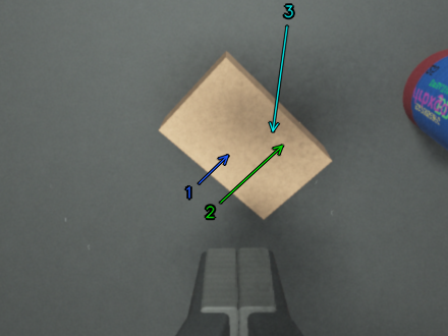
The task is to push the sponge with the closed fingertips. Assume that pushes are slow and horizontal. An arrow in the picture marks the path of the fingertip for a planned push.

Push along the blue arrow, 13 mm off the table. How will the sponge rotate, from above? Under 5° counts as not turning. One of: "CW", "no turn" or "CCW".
no turn
